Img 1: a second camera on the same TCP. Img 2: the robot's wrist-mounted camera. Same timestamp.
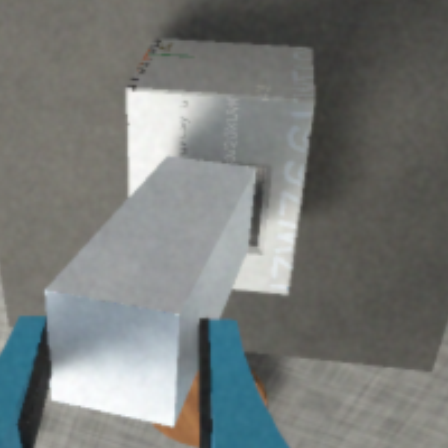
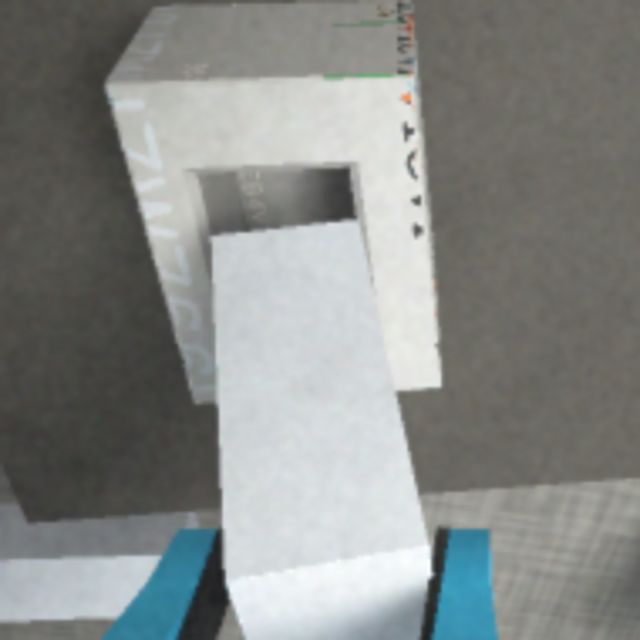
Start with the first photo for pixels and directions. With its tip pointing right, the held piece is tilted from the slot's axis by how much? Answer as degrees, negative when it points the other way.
8
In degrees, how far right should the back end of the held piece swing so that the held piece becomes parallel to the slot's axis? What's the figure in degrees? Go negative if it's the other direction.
8
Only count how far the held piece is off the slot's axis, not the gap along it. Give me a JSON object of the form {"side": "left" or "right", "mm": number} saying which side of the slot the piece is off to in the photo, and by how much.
{"side": "left", "mm": 2.3}
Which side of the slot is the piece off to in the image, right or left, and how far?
Left, 2.3 mm
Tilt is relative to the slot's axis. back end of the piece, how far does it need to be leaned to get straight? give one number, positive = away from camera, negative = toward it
+6°
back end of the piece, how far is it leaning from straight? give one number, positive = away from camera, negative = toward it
-6°
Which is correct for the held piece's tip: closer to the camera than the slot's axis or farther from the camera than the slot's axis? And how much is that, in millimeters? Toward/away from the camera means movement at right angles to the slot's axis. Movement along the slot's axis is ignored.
4.4 mm closer
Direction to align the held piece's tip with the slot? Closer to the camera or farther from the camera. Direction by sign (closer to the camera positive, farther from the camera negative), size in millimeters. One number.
-4.4
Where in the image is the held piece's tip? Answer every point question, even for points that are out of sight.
(208, 204)
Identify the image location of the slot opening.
(216, 207)
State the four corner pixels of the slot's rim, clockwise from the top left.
(172, 163), (265, 170), (257, 249), (171, 241)
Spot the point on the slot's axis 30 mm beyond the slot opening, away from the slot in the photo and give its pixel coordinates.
(203, 271)
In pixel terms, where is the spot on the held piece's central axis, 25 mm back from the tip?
(182, 245)
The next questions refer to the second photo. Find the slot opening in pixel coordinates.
(285, 244)
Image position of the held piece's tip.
(297, 287)
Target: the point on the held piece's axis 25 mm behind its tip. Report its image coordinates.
(310, 383)
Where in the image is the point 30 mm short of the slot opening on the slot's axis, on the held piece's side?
(268, 337)
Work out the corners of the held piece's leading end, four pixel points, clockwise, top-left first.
(211, 235), (358, 219), (374, 333), (241, 351)
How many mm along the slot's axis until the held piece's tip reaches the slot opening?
6.6 mm
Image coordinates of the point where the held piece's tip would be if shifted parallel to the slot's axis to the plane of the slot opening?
(300, 268)
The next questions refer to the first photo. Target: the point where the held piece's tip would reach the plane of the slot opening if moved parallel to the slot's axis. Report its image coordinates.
(210, 191)
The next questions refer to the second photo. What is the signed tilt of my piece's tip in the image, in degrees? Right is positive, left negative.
-9°
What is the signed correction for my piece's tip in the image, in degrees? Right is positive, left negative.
9°
